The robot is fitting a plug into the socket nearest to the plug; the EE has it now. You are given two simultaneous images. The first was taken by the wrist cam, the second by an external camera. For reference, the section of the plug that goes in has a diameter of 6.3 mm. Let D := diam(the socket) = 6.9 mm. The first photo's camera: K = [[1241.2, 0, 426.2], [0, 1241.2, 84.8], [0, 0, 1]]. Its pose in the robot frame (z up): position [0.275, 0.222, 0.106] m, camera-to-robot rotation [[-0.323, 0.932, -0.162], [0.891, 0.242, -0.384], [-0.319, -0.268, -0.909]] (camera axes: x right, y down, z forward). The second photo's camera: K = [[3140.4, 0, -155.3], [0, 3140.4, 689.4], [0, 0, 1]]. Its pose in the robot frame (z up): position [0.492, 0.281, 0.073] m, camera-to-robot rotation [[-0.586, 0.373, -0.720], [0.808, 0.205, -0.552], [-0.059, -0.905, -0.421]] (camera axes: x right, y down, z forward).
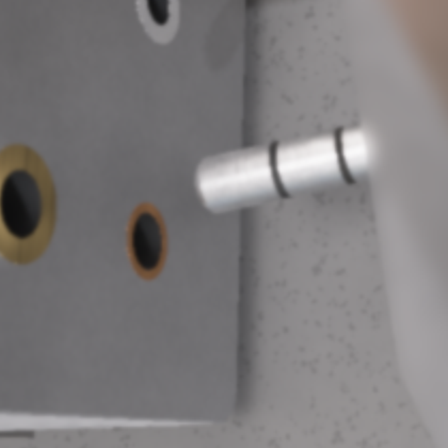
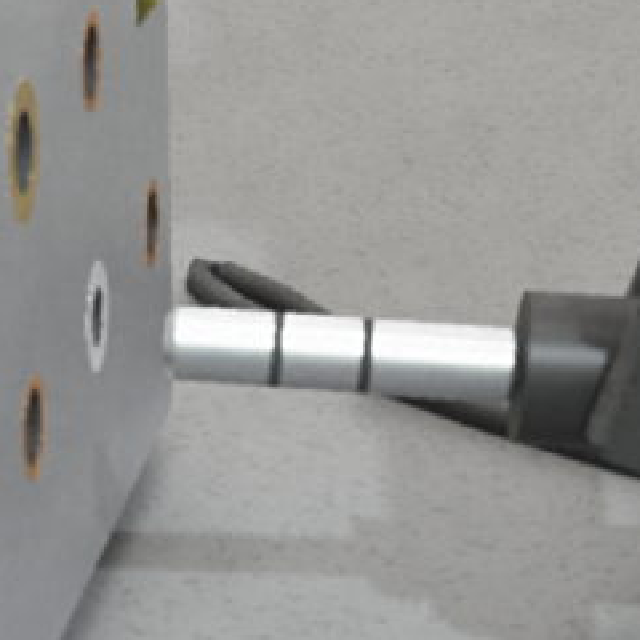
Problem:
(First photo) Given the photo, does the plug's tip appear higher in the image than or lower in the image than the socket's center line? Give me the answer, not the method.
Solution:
higher

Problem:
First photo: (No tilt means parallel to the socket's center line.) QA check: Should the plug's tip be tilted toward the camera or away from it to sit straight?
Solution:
The tip should be tilted 7° away from the camera.

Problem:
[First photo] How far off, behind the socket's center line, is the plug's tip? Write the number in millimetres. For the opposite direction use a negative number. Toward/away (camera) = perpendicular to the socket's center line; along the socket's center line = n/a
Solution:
-5.5

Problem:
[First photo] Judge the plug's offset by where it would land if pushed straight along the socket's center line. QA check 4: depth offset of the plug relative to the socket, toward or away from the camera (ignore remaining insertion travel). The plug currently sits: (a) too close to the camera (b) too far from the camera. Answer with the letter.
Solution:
a
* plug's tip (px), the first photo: x=203, y=187
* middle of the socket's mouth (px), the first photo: x=147, y=241
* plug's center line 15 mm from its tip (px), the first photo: x=330, y=158
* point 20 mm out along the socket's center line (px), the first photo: x=302, y=228
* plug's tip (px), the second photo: x=164, y=342
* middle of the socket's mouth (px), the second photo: x=33, y=427
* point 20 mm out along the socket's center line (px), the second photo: x=264, y=436
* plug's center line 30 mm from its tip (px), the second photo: x=518, y=366
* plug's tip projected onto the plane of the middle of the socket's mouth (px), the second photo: x=40, y=338
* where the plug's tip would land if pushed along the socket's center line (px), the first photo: x=118, y=195
